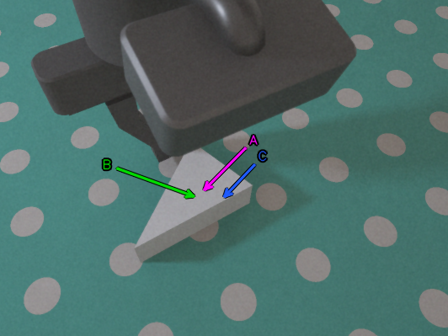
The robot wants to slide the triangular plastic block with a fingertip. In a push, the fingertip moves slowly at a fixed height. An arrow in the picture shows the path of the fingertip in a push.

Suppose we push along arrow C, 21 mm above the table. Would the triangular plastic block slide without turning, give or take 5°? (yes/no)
no
